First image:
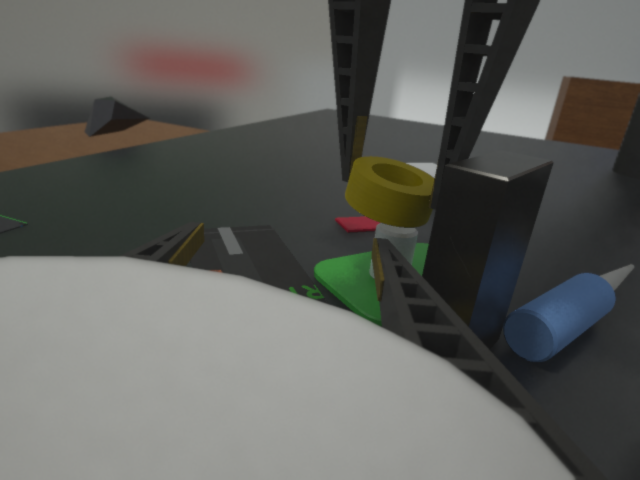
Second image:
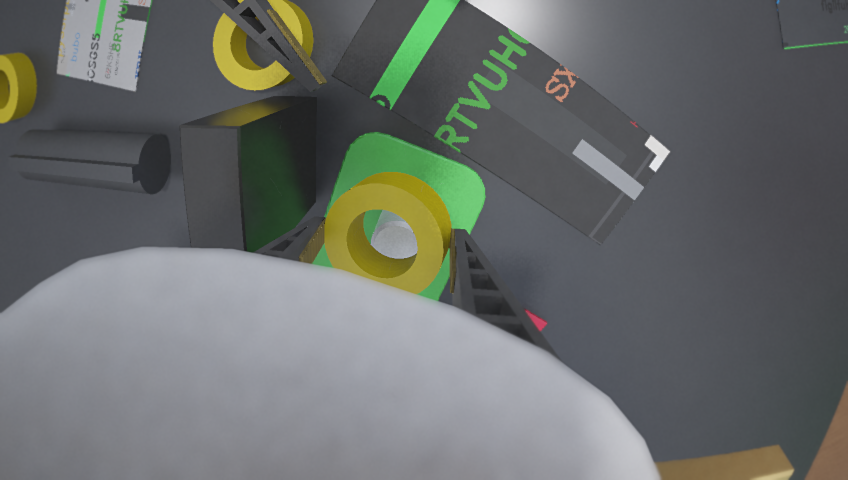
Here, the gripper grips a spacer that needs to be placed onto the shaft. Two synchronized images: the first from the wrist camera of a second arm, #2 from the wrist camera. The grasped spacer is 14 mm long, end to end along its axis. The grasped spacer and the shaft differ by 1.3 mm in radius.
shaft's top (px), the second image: x=396, y=247
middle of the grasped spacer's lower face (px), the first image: x=386, y=205
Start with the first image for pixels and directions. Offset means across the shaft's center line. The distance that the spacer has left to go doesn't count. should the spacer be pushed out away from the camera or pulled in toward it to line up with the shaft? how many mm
pushed out away from the camera, 10 mm
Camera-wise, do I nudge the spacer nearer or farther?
farther
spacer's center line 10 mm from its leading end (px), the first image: x=394, y=183
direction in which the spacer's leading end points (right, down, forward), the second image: [0.23, -0.35, 0.91]
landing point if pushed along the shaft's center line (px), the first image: x=382, y=233
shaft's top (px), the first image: x=397, y=226
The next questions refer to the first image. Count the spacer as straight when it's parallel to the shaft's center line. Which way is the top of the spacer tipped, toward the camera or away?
toward
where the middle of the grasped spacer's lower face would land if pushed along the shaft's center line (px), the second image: x=398, y=214
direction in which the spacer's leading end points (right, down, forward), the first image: [-0.23, 0.84, 0.49]
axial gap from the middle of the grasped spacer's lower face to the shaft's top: 12 mm
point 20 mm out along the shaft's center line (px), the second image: x=389, y=274
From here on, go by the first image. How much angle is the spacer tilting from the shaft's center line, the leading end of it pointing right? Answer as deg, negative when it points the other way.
-9
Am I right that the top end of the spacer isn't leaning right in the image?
No
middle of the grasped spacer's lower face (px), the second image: x=395, y=227
